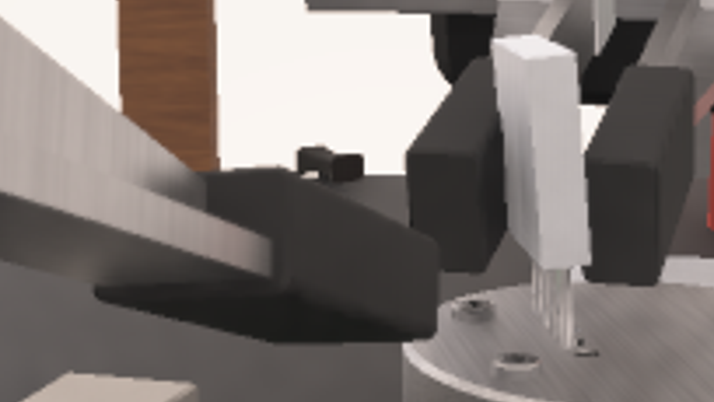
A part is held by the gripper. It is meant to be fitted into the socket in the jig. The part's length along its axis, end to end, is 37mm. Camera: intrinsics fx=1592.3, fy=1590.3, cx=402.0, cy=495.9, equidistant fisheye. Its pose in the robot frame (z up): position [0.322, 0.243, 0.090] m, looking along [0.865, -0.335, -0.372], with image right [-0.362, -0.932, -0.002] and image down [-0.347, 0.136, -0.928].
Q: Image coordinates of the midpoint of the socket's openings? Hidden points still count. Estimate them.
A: [570, 336]
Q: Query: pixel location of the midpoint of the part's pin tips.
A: [554, 329]
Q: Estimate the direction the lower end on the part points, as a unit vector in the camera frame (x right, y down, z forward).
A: [0.10, 0.92, 0.39]
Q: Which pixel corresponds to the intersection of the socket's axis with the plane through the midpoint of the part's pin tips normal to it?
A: [570, 330]
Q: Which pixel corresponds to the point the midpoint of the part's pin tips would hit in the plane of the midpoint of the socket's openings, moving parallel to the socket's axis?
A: [554, 336]
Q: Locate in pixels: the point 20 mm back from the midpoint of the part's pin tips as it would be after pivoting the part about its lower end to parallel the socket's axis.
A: [558, 178]
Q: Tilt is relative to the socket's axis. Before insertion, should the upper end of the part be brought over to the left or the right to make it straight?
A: right
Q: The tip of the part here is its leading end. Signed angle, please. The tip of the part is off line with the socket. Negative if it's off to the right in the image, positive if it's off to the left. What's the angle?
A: -6°
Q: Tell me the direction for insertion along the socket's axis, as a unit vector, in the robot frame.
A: [0.00, 0.00, -1.00]
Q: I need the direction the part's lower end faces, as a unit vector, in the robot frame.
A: [-0.02, -0.10, -0.99]
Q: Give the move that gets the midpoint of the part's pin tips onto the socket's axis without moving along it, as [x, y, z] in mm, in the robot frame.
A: [-0.9, -1.9, 0.0]
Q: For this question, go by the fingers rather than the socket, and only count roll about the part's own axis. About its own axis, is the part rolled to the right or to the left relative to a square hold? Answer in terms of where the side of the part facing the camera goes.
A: right
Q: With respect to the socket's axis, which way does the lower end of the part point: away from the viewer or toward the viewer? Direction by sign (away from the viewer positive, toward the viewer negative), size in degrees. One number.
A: 2
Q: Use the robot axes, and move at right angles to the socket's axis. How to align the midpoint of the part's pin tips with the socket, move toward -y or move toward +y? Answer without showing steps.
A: -y
